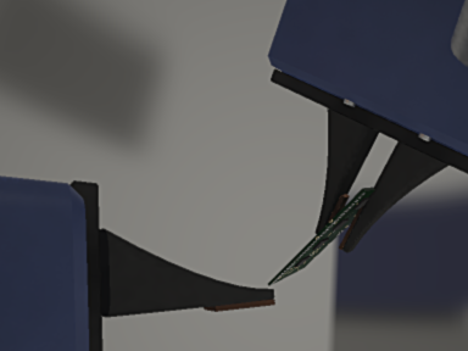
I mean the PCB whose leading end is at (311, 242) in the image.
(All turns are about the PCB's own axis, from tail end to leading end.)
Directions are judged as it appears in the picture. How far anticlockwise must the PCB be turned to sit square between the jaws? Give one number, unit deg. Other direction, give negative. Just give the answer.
+19
